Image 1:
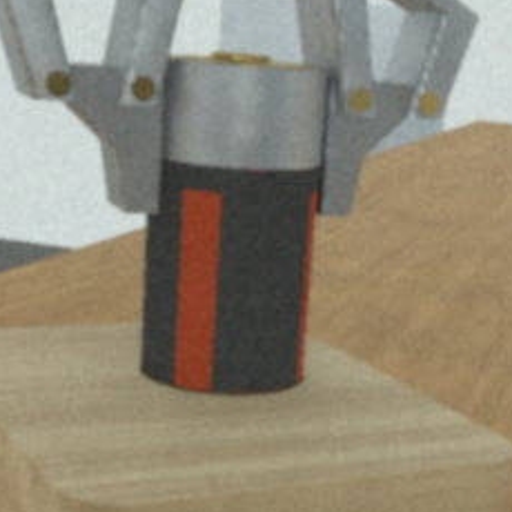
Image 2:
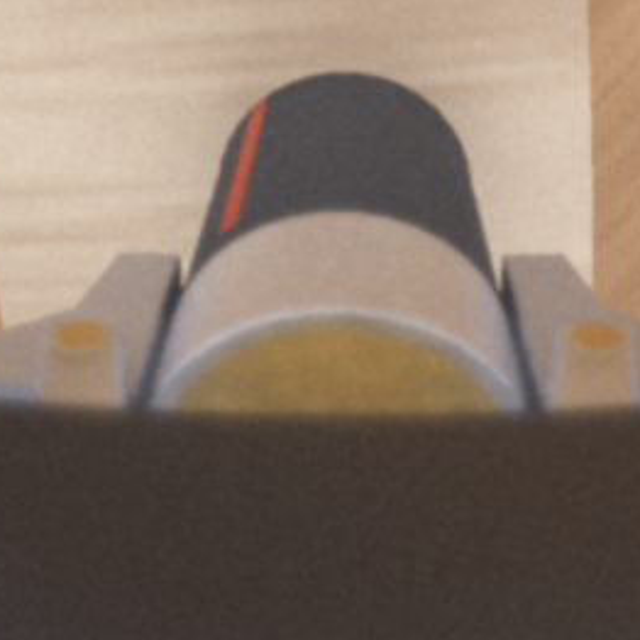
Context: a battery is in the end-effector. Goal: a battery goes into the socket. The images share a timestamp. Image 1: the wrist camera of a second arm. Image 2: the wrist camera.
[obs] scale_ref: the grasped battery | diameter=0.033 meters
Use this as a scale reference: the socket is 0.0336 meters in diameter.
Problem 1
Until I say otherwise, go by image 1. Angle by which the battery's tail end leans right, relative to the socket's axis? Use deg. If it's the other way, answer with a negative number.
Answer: 0
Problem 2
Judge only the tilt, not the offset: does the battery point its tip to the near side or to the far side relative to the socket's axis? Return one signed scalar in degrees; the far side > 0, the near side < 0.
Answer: 0
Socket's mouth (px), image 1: [222, 371]
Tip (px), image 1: [222, 370]
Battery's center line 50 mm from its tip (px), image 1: [236, 119]
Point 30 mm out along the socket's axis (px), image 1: [231, 224]
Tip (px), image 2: [344, 191]
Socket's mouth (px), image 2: [344, 192]
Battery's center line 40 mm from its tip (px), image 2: [340, 350]
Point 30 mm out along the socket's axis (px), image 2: [341, 303]
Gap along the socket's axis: 0.0002 m
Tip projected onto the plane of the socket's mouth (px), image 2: [344, 191]
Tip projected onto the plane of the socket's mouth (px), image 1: [222, 371]
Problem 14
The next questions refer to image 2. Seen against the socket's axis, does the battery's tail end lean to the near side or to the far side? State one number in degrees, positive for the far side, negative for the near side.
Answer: 0
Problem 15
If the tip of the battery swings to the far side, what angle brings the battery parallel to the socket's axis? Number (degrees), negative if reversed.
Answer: 0
